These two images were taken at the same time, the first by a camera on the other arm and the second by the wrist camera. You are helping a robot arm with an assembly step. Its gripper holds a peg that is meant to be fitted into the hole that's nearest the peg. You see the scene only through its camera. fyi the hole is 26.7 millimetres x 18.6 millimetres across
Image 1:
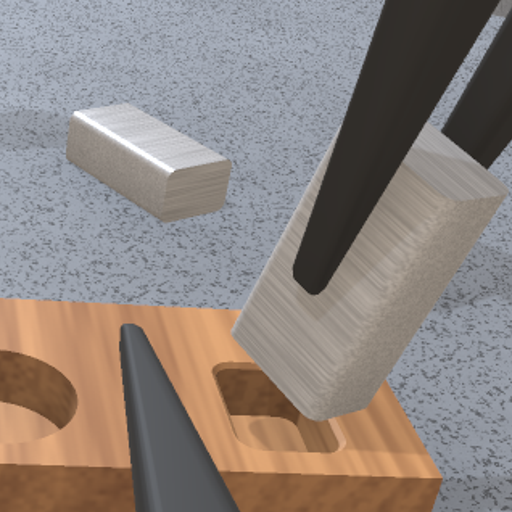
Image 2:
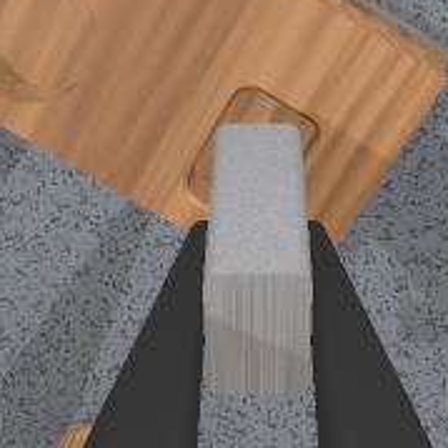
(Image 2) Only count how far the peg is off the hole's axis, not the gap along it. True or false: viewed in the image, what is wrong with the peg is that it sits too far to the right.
True
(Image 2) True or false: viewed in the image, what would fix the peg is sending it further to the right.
False
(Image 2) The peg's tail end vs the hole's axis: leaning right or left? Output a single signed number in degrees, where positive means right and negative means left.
8
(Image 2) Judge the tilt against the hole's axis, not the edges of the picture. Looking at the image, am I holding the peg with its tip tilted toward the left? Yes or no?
Yes
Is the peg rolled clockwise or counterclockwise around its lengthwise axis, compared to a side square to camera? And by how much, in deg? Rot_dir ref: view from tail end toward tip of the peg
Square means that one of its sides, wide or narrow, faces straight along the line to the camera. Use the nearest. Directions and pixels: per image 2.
0°
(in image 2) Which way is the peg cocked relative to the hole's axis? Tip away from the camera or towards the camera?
towards
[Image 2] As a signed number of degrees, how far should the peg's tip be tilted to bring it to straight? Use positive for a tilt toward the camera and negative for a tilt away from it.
-11°
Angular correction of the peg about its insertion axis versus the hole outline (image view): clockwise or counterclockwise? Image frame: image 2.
clockwise
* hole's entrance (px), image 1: (276, 405)
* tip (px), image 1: (298, 367)
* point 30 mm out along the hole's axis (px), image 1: (312, 262)
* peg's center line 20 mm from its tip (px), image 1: (348, 283)
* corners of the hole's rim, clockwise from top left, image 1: (213, 363), (305, 367), (345, 450), (244, 446)
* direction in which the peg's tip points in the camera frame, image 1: [-0.29, 0.74, 0.61]
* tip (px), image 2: (257, 179)
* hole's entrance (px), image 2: (250, 161)
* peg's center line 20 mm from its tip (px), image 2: (257, 237)
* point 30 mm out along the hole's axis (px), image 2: (234, 212)
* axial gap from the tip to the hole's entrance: 8.4 mm
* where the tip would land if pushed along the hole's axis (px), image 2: (261, 166)
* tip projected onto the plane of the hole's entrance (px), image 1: (289, 404)
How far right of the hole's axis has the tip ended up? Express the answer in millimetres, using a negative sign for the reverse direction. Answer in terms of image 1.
2.2
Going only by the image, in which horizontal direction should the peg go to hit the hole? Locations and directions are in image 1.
Leftward
